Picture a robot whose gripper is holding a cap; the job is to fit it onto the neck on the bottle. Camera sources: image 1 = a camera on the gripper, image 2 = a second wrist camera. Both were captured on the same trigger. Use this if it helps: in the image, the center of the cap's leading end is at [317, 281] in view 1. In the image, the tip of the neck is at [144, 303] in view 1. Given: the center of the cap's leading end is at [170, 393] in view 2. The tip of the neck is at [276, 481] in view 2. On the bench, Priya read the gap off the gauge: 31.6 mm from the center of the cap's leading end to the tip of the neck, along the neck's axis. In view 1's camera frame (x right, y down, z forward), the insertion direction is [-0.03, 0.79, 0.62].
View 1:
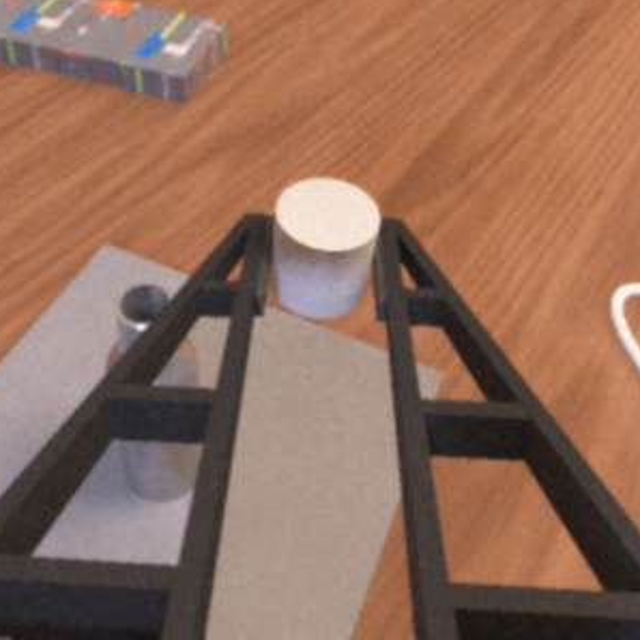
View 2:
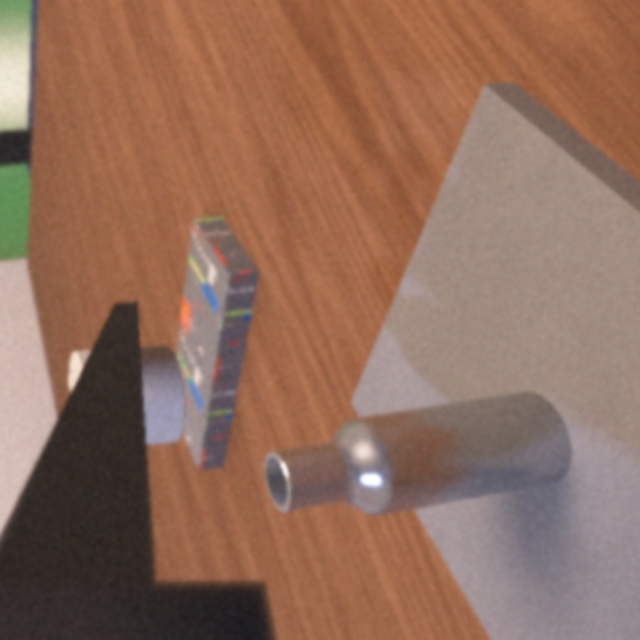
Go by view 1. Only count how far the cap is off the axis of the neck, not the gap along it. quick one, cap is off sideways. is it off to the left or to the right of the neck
to the right
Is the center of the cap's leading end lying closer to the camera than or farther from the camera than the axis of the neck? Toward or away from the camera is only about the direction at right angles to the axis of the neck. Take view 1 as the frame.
closer
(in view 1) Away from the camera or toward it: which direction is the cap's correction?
Away from the camera.
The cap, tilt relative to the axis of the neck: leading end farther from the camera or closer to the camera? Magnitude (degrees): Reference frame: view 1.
1 degree closer
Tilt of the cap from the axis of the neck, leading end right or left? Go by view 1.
left
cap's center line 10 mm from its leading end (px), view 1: [323, 243]
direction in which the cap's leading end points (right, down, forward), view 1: [-0.08, 0.80, 0.60]
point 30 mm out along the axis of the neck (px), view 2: [152, 503]
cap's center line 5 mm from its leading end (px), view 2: [144, 395]
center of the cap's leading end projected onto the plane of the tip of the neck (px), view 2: [326, 370]
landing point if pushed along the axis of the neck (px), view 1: [309, 382]
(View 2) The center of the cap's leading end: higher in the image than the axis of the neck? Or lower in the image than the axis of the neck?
higher
